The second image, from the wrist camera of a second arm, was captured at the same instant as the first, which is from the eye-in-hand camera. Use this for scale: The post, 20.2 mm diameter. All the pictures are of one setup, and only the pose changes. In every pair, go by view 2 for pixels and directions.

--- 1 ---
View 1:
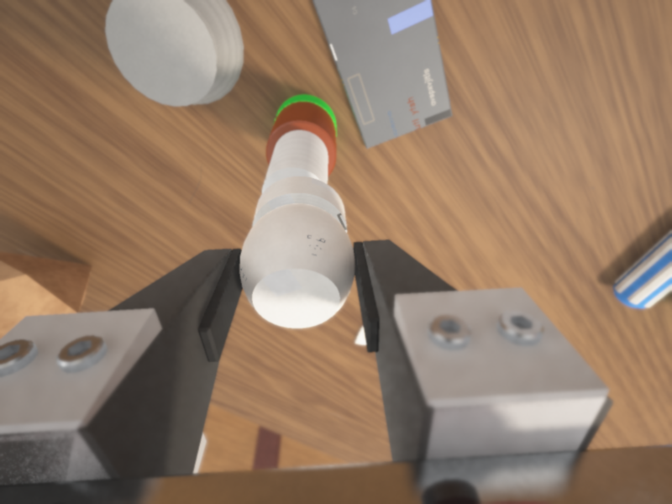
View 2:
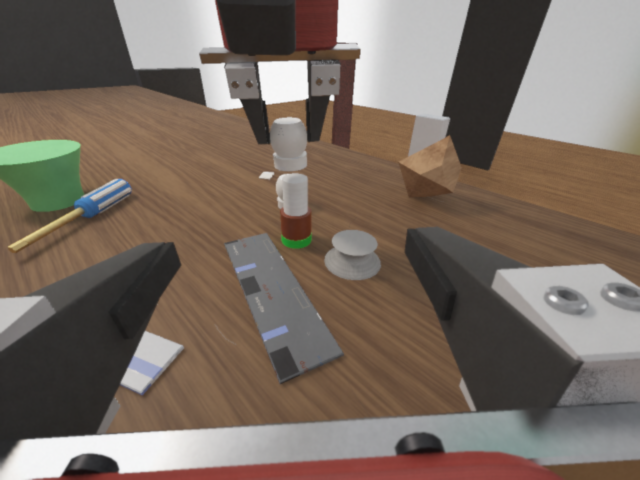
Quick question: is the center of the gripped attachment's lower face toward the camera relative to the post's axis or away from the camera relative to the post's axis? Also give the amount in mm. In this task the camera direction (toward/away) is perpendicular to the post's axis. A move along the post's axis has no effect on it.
1 mm toward
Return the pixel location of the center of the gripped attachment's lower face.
(290, 165)
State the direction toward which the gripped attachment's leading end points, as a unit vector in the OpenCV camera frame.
[0.02, 0.82, 0.58]

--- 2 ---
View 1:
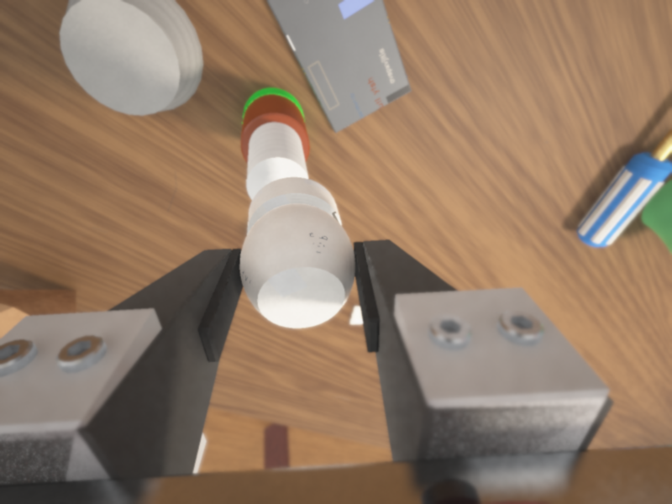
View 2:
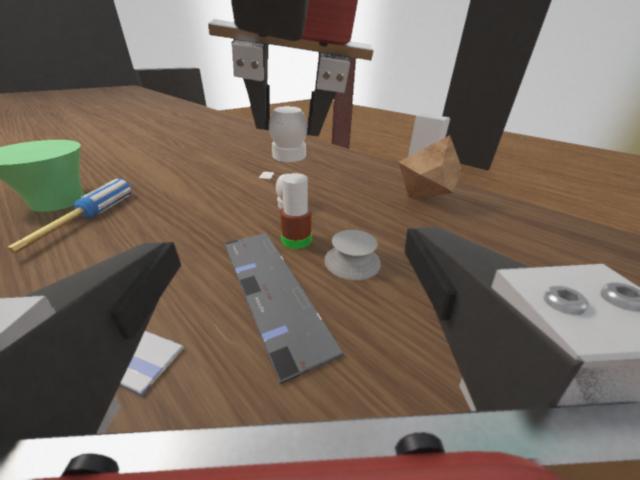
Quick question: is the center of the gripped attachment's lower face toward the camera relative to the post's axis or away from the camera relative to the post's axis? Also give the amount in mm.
0 mm
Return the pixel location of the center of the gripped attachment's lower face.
(289, 155)
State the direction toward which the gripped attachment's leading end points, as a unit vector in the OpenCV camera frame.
[-0.03, 0.80, 0.60]
